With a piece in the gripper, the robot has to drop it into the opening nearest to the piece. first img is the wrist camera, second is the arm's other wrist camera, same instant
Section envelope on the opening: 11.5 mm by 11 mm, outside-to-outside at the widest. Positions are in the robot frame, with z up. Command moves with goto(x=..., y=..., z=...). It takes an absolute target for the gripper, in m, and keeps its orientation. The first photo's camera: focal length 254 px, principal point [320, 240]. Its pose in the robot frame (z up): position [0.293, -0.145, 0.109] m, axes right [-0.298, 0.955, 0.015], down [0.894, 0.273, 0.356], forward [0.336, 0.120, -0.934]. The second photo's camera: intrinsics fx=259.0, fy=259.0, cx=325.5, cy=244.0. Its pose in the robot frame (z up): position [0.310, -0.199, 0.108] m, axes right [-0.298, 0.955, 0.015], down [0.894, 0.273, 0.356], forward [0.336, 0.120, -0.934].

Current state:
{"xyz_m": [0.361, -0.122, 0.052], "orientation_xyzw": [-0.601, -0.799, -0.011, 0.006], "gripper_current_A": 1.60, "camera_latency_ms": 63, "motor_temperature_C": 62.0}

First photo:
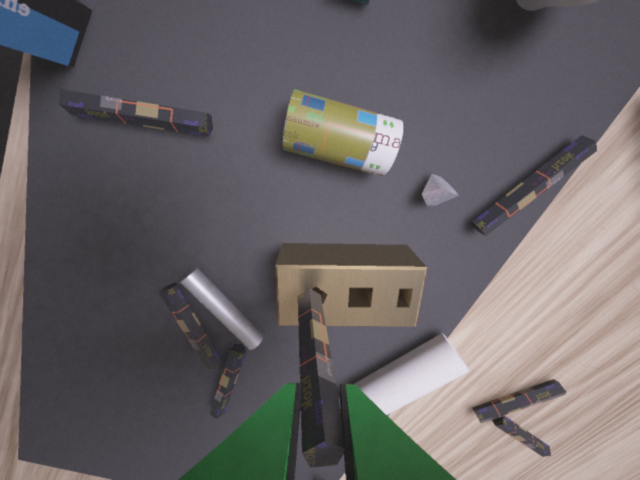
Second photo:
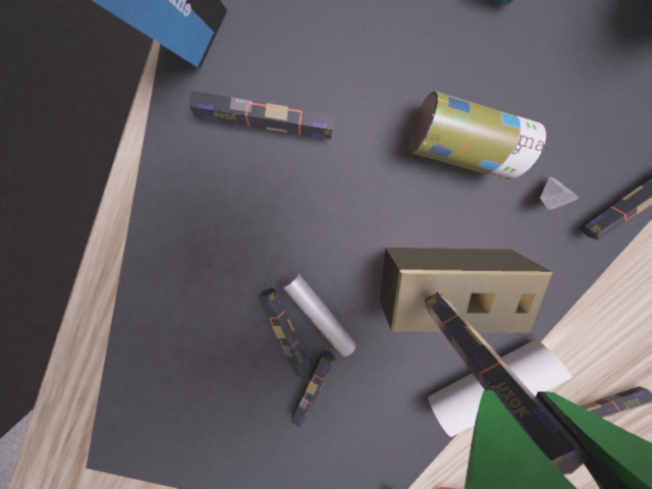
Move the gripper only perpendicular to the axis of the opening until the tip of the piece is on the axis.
goto(x=0.364, y=-0.118, z=0.052)
